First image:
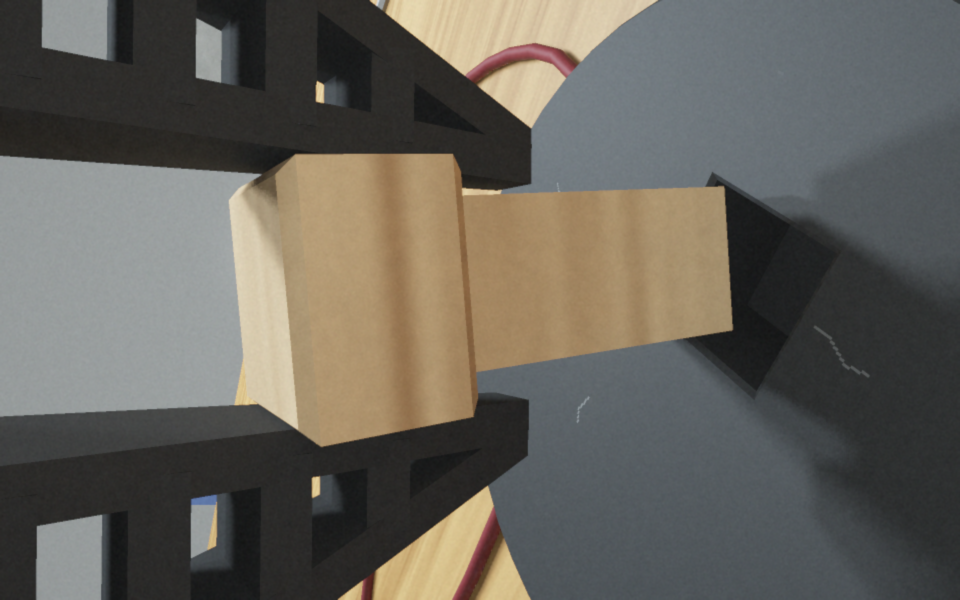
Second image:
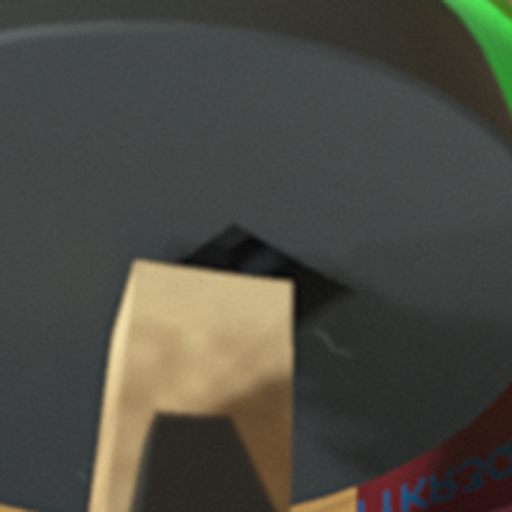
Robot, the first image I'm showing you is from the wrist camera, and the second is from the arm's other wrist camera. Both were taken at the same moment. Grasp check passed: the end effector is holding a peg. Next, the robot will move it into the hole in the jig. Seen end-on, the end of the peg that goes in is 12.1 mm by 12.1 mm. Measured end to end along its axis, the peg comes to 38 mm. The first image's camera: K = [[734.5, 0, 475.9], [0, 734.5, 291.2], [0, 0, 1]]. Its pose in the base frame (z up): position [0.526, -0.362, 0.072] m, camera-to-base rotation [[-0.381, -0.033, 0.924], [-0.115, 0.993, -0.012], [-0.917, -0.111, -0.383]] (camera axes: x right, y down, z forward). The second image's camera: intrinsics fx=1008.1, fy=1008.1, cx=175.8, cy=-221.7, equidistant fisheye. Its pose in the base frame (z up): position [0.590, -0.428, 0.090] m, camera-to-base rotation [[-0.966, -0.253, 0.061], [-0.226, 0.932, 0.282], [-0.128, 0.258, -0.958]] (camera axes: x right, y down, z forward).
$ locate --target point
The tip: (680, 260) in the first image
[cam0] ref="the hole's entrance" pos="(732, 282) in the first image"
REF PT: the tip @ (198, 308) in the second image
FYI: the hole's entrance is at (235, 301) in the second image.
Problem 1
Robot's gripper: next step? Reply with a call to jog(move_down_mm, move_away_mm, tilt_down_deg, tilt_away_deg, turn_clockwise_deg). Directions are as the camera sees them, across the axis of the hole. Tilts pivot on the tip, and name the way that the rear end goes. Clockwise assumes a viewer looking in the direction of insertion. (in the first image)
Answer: jog(1.8, -3.8, -6, -3, 32)
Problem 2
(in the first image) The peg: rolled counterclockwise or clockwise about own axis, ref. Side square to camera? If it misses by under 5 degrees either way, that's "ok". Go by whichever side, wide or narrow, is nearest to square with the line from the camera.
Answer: ok
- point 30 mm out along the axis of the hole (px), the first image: (440, 275)
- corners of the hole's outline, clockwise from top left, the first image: (713, 179), (833, 253), (752, 391), (654, 305)
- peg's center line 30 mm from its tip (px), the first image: (372, 289)
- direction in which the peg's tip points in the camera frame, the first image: [0.88, -0.09, 0.47]
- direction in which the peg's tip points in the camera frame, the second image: [0.07, -0.46, 0.88]
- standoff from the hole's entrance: 3 mm
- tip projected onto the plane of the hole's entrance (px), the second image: (197, 283)
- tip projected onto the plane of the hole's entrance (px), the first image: (700, 261)
